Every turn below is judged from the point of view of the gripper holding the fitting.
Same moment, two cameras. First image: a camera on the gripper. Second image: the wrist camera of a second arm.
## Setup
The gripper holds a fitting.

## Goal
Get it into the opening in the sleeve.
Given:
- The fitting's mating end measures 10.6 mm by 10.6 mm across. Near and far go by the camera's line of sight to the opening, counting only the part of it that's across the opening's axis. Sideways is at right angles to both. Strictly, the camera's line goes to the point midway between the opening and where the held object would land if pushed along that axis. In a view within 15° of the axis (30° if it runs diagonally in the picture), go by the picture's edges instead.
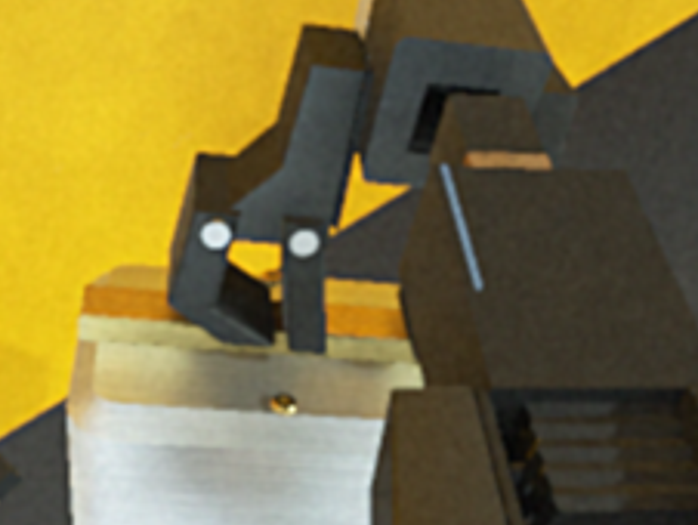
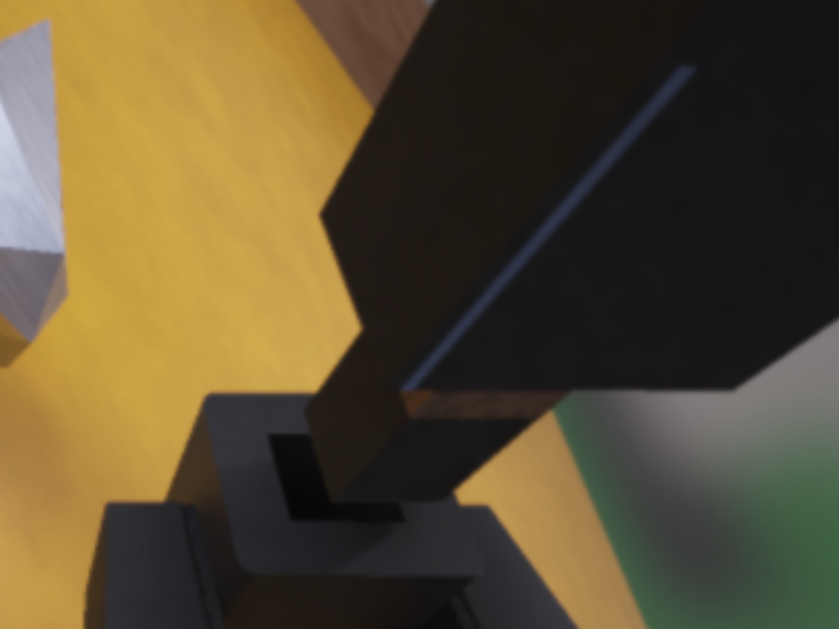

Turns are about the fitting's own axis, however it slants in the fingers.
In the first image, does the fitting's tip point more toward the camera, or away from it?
Away
